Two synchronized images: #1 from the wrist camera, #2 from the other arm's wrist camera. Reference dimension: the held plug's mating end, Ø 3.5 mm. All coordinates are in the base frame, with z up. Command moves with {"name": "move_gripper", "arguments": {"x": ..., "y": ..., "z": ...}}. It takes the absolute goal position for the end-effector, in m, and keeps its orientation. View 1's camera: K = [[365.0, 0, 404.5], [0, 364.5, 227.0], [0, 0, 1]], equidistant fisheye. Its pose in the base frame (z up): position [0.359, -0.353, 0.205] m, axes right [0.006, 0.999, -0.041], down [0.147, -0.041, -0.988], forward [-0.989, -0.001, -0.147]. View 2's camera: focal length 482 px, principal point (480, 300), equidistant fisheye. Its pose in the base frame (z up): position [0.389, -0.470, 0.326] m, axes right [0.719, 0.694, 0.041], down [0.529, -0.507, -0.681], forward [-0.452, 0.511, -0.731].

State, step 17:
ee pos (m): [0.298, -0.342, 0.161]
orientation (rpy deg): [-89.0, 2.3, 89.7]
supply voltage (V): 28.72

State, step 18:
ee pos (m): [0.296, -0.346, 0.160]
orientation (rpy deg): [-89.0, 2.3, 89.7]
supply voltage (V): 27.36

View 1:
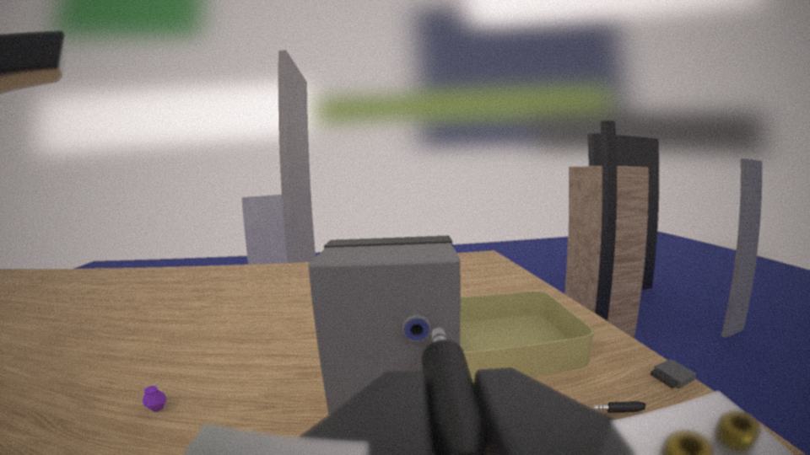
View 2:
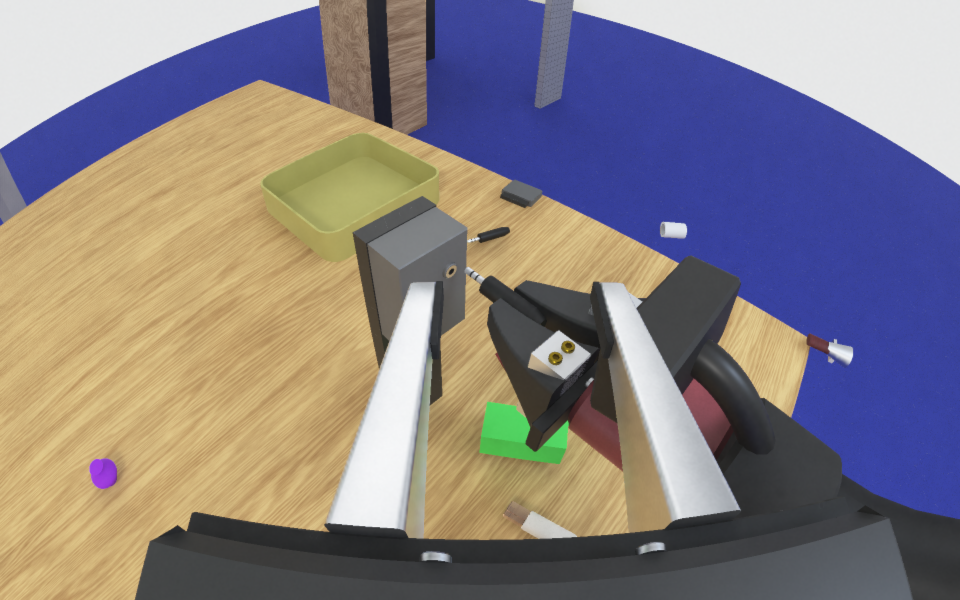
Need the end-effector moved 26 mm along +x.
{"name": "move_gripper", "arguments": {"x": 0.322, "y": -0.346, "z": 0.160}}

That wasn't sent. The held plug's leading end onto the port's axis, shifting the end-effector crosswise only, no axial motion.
{"name": "move_gripper", "arguments": {"x": 0.296, "y": -0.352, "z": 0.159}}

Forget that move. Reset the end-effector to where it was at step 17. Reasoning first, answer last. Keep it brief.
Now at [0.296, -0.346, 0.160]
Move by [0.002, 0.004, 0.001]
x: 0.296 + 0.002 = 0.298
y: -0.346 + 0.004 = -0.342
z: 0.160 + 0.001 = 0.161
=> {"name": "move_gripper", "arguments": {"x": 0.298, "y": -0.342, "z": 0.161}}
